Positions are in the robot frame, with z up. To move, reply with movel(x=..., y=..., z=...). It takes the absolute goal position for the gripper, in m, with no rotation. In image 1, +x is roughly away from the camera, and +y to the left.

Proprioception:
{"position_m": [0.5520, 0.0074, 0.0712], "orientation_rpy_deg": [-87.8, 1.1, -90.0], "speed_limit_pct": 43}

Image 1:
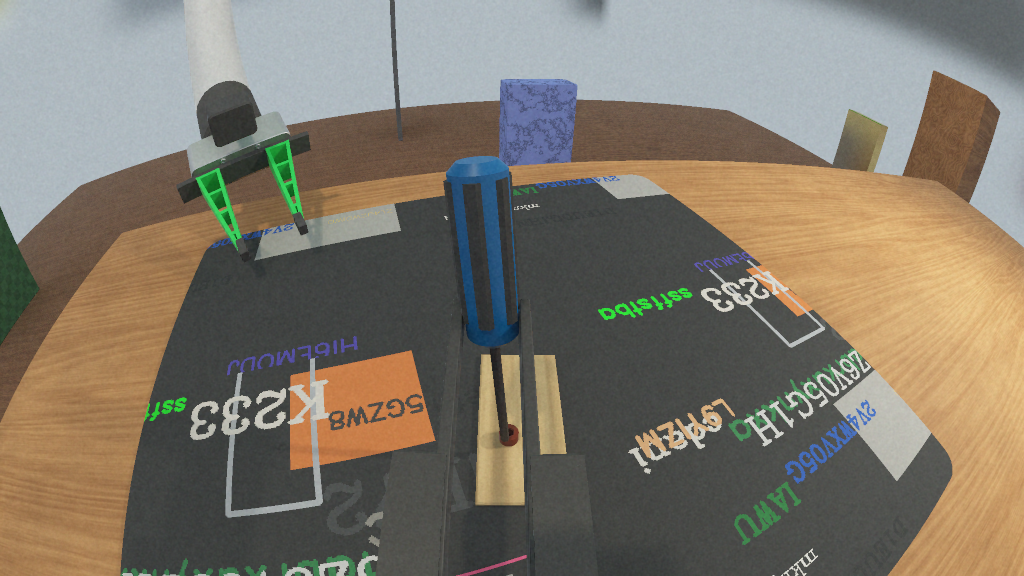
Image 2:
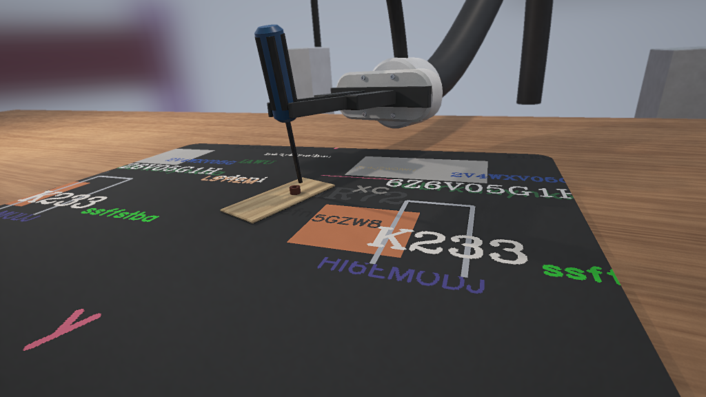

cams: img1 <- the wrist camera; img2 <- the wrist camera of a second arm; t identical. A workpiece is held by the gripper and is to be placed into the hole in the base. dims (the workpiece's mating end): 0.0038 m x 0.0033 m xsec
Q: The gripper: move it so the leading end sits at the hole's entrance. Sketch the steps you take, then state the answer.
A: Now at [0.5520, 0.0074, 0.0712]
Move by [0.0053, -0.0018, -0.0025]
x: 0.5520 + 0.0053 = 0.5573
y: 0.0074 - 0.0018 = 0.0056
z: 0.0712 - 0.0025 = 0.0687
Answer: movel(x=0.5573, y=0.0056, z=0.0687)
